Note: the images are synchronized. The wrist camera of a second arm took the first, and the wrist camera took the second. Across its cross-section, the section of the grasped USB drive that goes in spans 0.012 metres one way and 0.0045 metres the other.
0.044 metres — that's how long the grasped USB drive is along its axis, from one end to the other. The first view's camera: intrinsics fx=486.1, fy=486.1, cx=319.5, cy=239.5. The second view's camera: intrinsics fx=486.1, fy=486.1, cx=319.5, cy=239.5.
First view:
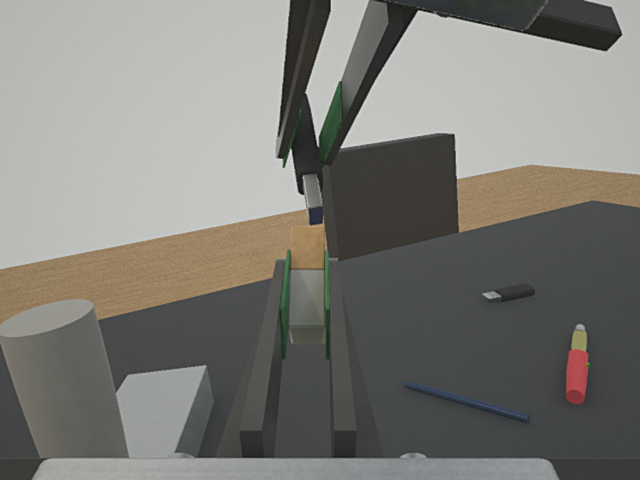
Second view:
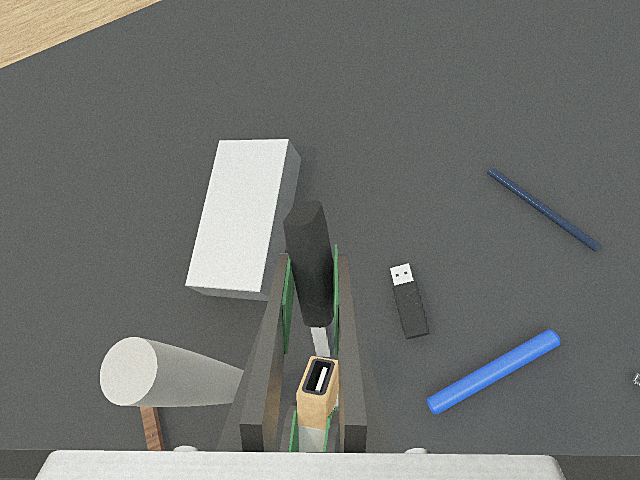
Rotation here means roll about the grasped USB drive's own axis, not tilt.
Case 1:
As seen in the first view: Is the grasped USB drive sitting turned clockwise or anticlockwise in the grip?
anticlockwise

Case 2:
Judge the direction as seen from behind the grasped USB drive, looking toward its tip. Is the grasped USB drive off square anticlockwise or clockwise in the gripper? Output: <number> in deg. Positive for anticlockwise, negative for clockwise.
-14

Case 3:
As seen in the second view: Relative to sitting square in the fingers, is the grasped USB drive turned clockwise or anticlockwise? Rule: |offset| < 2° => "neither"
clockwise

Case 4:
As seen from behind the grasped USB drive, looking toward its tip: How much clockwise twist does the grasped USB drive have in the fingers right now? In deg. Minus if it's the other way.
14
